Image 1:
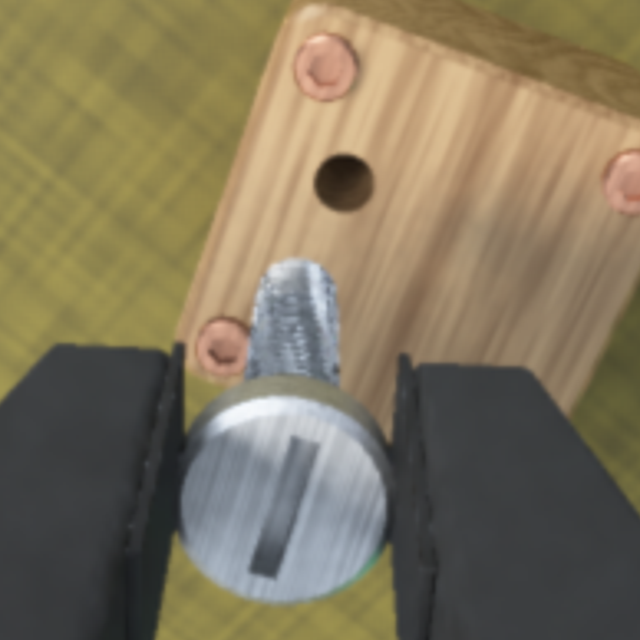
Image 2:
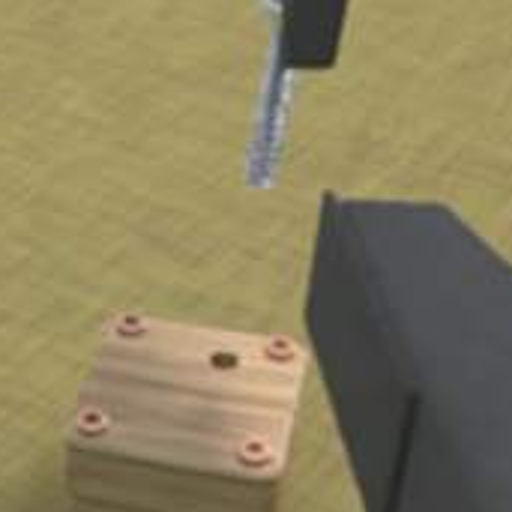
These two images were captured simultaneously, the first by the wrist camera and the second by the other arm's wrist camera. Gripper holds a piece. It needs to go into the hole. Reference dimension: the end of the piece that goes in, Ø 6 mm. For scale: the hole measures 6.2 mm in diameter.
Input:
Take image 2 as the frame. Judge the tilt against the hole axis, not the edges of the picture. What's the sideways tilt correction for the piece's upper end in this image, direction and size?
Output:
Left, 6°
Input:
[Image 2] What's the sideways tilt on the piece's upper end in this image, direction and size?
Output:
Right, 6°
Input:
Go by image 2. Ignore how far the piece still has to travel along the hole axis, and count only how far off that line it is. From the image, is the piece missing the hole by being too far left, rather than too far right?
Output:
No
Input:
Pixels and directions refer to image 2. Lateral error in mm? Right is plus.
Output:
4 mm
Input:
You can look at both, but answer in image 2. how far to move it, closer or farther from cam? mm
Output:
closer, 2 mm
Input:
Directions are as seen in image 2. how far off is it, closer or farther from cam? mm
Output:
farther, 2 mm
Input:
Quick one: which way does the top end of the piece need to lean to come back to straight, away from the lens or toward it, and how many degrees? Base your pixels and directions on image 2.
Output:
Away from the lens, 2°
